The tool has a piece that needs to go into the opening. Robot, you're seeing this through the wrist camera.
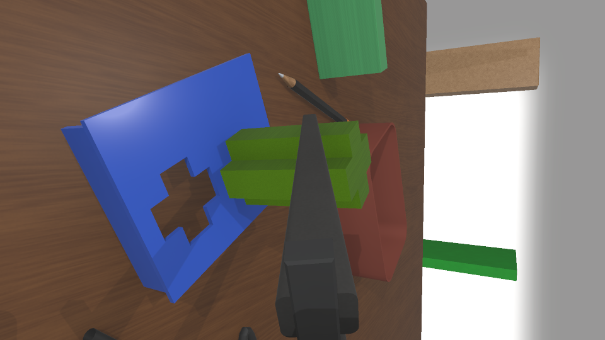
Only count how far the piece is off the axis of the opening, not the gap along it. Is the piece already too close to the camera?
No
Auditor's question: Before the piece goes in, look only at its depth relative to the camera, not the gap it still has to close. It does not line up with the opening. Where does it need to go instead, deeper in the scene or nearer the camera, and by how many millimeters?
Nearer the camera, 32.4 mm
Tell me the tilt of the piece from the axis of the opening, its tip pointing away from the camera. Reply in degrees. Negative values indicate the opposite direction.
-3.7
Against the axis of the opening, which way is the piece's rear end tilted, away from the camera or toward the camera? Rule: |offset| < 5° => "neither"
neither
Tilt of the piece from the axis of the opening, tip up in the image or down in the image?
down
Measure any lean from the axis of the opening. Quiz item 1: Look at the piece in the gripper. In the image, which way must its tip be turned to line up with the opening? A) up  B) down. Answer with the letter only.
A
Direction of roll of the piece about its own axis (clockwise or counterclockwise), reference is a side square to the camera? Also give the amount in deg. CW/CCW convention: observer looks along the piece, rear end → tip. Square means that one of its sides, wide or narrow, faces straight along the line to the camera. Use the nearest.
counterclockwise, 27.1°
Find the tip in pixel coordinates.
[243, 167]
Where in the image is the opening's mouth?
[188, 201]
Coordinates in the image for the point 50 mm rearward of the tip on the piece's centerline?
[324, 165]
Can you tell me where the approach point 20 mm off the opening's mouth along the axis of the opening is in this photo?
[218, 204]
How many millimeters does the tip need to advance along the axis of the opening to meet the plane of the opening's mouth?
7.6 mm
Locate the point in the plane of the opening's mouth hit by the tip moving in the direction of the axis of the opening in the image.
[233, 166]
